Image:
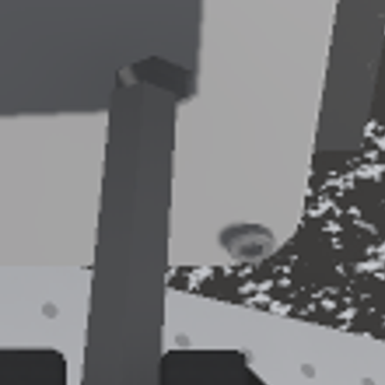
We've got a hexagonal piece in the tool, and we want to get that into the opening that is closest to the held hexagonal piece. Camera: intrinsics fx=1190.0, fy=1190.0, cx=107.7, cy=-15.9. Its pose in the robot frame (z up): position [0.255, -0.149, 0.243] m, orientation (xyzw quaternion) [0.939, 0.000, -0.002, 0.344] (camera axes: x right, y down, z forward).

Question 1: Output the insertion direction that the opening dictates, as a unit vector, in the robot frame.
[0.00, 0.00, -1.00]

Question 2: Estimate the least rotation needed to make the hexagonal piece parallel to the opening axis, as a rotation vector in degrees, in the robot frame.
[-10, 5, 0]

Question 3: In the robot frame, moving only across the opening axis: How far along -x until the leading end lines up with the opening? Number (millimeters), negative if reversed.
-1.0

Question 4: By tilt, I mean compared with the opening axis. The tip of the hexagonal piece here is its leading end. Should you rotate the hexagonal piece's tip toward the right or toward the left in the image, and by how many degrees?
Toward the left, 5.1°

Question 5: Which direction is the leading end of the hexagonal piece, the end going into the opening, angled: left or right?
right

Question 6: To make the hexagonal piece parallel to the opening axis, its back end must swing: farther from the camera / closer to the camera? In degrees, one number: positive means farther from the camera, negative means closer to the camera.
-9.6

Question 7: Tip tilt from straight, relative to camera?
9.6° toward the camera.

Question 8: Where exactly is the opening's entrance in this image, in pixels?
[153, 86]

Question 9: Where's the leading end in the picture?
[144, 103]

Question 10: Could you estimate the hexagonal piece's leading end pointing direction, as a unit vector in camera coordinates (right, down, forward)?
[0.09, -0.76, 0.64]

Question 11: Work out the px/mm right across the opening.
10.2

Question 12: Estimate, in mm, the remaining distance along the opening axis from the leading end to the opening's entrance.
2.2 mm

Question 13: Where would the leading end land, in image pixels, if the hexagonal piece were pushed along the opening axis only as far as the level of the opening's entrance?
[143, 87]

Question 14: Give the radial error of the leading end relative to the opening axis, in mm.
1.0 mm
